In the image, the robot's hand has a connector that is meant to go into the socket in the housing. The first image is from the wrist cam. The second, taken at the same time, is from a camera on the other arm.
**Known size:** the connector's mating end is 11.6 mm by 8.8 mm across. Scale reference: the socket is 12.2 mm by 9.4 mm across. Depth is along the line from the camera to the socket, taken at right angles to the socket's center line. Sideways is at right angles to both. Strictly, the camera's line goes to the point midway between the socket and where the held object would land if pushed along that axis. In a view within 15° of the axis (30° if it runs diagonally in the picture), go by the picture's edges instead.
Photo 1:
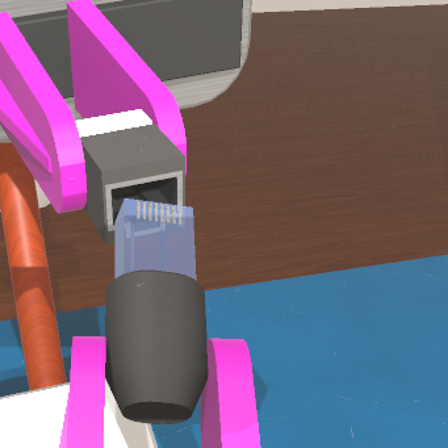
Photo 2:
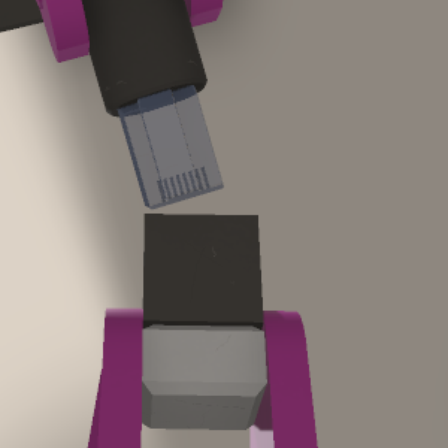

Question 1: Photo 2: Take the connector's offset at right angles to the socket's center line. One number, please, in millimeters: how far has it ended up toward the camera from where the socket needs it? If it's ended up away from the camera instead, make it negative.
-2.3 mm
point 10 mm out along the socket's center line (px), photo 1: (163, 226)
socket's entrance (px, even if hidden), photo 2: (197, 242)
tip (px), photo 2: (185, 197)
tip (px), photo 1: (153, 213)

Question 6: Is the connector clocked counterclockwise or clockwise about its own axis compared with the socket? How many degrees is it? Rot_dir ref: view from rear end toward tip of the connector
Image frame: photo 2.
clockwise, 12 degrees
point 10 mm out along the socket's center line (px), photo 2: (196, 184)
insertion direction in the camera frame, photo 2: [-0.02, 0.88, -0.47]
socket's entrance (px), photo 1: (144, 201)

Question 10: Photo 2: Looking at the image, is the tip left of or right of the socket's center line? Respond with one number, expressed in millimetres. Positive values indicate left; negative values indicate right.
+1.7
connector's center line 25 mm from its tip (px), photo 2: (139, 35)
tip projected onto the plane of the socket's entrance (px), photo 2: (186, 251)
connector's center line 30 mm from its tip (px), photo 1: (156, 376)
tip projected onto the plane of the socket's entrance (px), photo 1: (136, 190)

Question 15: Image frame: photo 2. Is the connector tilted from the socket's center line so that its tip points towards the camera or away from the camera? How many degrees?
away, 28 degrees

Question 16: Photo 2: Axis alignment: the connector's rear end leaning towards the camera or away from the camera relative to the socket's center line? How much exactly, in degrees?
towards, 28 degrees
